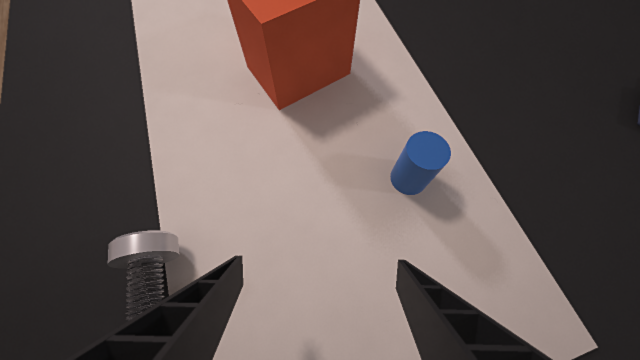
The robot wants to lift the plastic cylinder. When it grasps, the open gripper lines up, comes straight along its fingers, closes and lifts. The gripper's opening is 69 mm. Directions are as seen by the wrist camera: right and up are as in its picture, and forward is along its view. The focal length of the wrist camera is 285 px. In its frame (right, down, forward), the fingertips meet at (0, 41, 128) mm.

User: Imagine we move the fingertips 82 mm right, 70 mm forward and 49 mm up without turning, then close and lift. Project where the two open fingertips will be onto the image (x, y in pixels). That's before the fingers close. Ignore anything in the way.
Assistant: (387, 168) and (487, 170)

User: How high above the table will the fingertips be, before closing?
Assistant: 24 mm

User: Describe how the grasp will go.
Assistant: It's held firmly, and lifts cleanly.

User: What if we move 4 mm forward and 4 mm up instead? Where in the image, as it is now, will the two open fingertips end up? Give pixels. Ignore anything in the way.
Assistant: (245, 258) and (394, 262)

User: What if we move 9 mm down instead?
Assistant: (242, 289) and (396, 293)

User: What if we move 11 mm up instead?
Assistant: (242, 245) and (396, 249)

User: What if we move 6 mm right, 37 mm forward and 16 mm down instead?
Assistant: (270, 277) and (389, 280)

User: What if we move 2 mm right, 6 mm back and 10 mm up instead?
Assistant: (244, 252) and (405, 256)

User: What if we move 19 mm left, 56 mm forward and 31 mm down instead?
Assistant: (236, 291) and (343, 293)

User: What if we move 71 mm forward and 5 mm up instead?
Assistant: (270, 230) and (369, 233)

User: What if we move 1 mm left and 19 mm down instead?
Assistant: (241, 313) and (395, 317)
